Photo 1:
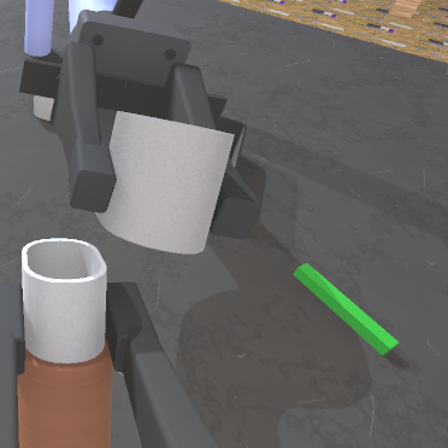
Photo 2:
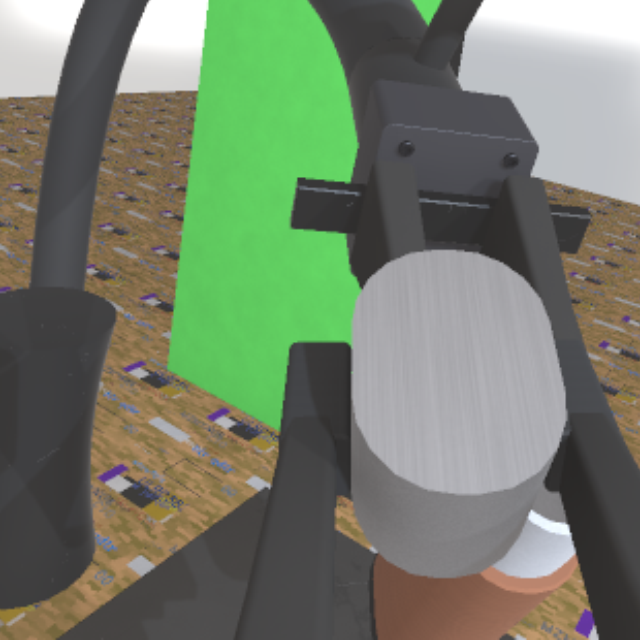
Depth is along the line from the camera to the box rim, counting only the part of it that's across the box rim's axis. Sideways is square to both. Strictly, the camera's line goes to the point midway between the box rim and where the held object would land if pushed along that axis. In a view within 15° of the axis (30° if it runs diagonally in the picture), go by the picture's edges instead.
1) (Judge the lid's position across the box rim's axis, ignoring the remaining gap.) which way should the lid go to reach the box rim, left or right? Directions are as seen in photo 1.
left
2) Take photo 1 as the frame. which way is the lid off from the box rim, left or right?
right
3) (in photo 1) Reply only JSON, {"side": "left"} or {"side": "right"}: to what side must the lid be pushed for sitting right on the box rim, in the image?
{"side": "left"}
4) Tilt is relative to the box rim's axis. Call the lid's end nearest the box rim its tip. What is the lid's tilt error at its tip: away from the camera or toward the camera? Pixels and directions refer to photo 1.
The tip is off by 3° toward the camera.
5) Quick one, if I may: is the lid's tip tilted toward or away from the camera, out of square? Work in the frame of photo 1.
Toward
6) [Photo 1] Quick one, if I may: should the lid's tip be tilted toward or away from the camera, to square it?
Away
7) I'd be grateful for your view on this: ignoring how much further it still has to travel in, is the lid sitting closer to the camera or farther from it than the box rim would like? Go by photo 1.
farther
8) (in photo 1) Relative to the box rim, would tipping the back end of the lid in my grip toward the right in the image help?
No
